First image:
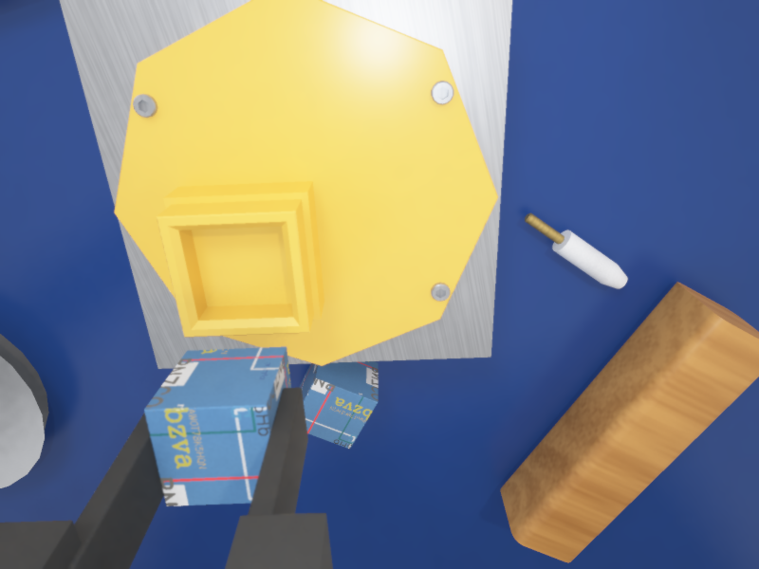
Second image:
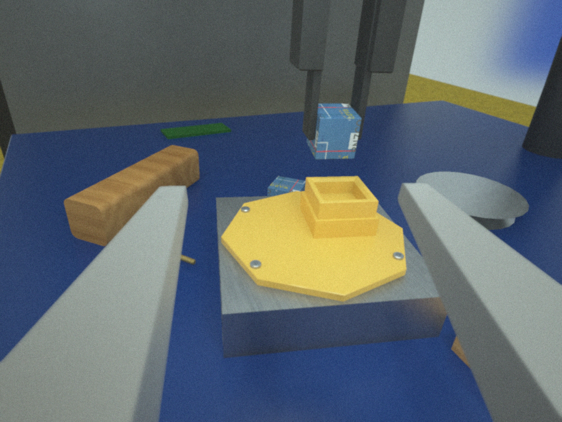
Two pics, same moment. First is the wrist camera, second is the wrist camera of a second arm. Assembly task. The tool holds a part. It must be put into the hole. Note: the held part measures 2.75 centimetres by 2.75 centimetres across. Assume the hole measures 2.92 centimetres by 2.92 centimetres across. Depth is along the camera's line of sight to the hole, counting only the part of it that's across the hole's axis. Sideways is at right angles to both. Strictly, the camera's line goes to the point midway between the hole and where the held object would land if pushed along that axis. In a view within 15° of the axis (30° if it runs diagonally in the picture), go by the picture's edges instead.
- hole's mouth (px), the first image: x=236, y=278
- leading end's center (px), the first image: x=243, y=391
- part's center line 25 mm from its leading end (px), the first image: x=218, y=447
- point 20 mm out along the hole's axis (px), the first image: x=217, y=311
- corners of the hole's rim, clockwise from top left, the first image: x=176, y=232, x=280, y=228, x=292, y=320, x=196, y=323
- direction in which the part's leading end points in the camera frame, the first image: [-0.01, -0.35, 0.94]
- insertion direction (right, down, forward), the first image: [0.00, -0.43, 0.90]
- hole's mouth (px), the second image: x=340, y=188
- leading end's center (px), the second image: x=329, y=150
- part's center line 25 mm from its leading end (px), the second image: x=334, y=116
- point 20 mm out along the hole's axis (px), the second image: x=344, y=160
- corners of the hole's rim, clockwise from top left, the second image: x=314, y=179, x=354, y=178, x=369, y=197, x=325, y=198
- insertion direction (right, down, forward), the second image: [-0.05, 0.87, 0.50]
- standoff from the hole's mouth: 16.3 mm
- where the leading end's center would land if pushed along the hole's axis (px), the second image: x=326, y=171
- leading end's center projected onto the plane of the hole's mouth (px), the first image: x=255, y=359
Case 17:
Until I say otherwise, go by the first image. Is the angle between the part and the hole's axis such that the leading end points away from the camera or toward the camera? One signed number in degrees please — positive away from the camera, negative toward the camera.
5
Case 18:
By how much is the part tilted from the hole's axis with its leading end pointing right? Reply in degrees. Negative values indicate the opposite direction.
2
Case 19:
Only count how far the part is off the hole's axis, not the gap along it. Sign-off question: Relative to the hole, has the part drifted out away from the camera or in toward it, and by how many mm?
Out away from the camera, 23.5 mm
